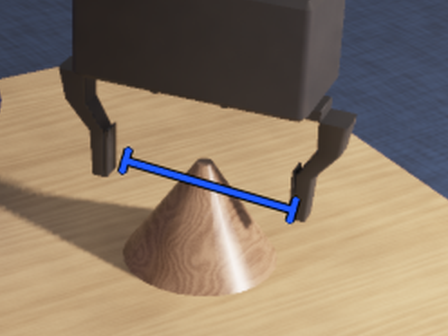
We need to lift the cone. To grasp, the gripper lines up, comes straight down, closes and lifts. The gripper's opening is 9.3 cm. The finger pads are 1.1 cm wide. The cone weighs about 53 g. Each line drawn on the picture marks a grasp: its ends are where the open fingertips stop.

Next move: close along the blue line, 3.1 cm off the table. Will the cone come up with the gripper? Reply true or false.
false
